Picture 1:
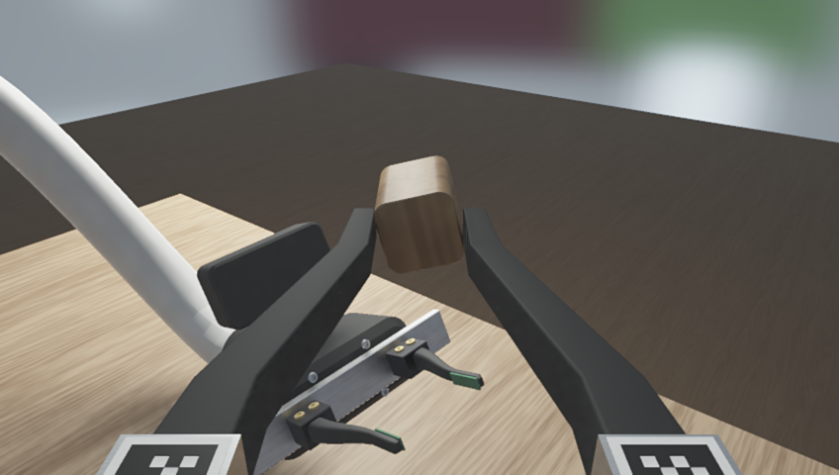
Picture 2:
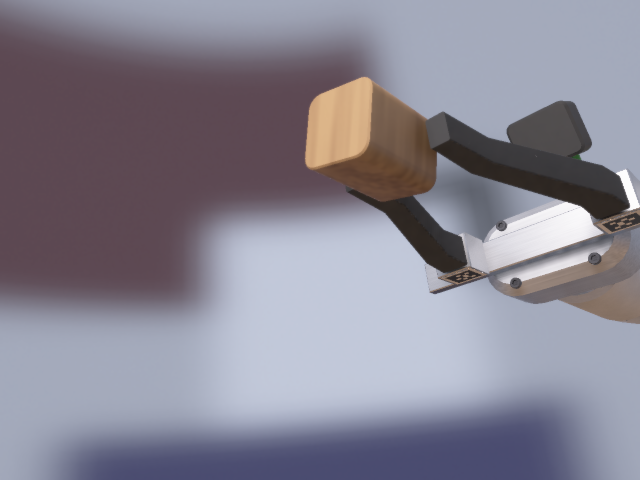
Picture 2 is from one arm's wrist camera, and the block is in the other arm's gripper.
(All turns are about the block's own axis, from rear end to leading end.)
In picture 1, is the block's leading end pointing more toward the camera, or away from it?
away

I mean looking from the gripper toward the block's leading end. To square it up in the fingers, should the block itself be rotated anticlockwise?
no

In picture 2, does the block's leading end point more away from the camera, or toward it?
toward
